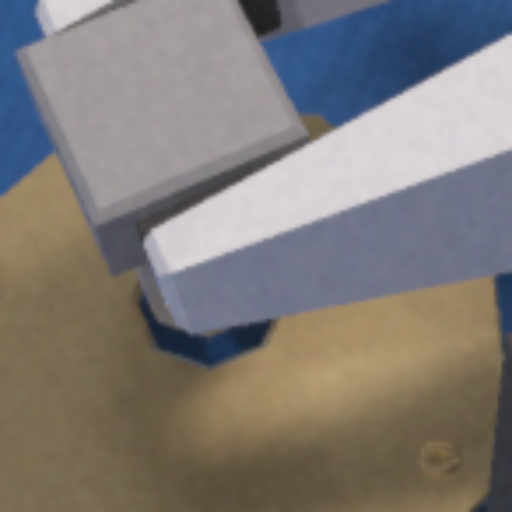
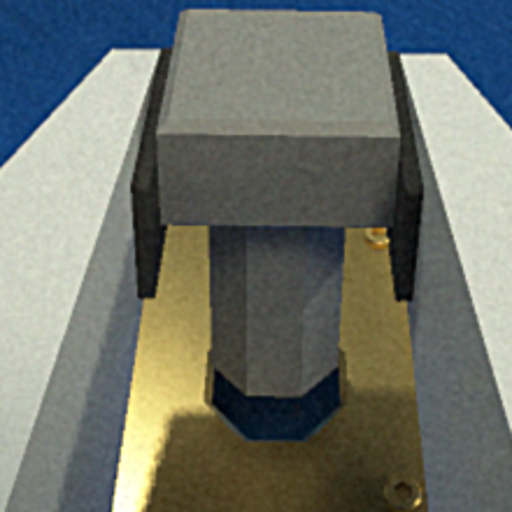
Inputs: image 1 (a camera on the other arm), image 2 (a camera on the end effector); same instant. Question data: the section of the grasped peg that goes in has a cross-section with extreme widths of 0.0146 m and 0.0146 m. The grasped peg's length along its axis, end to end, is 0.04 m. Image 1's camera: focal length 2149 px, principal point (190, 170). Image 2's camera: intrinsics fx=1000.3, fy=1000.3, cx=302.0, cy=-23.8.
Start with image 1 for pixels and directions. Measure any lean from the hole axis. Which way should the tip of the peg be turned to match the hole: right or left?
Left
